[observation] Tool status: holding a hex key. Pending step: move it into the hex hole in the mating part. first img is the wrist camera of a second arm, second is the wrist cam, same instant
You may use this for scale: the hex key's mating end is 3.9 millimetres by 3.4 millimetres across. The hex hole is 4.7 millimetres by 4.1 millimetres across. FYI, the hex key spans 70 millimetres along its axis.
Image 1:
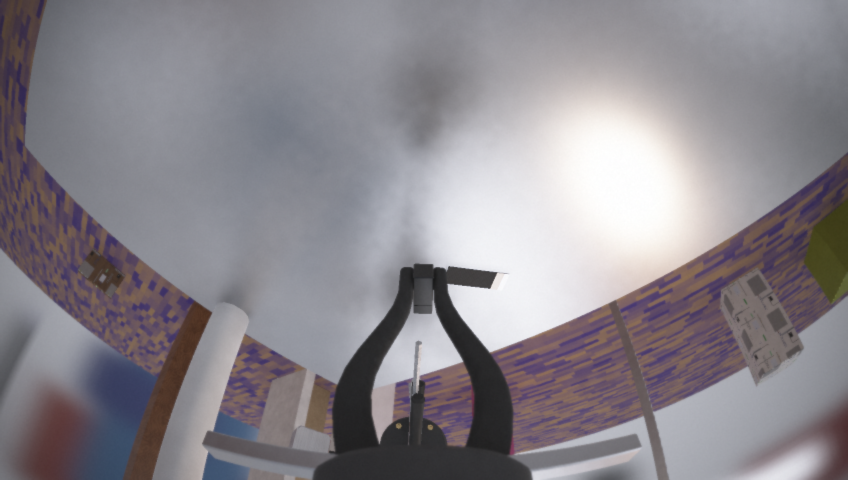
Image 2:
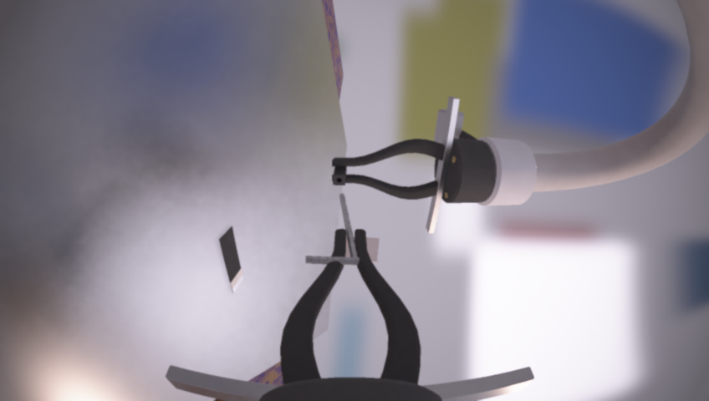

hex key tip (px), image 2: [341, 195]
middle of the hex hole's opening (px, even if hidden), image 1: [422, 306]

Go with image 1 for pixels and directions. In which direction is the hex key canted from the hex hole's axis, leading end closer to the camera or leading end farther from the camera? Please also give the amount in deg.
farther, 9°
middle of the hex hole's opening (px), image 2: [339, 180]
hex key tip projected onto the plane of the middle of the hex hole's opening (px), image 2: [343, 178]

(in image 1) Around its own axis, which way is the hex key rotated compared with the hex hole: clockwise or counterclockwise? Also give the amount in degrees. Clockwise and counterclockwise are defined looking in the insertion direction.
Hard to tell from this view: probably between 27° clockwise and 13° counterclockwise. I'd look again from closer, or from another side.
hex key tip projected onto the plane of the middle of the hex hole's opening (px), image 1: [418, 311]
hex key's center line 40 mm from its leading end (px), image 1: [415, 386]

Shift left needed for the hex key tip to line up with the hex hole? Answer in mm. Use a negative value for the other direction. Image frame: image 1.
-2

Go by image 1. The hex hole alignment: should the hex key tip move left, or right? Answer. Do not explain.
right
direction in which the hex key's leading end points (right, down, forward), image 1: [0.06, -0.88, -0.47]
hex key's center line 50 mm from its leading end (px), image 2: [350, 238]
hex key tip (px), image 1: [418, 342]
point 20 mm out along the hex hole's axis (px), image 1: [422, 331]

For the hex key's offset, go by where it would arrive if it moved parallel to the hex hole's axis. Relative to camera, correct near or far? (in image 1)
Far

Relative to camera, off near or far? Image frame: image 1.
Near
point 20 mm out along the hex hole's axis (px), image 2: [337, 193]

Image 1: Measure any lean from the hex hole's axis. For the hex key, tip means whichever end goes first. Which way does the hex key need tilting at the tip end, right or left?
Left

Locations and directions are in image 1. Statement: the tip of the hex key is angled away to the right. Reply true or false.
true
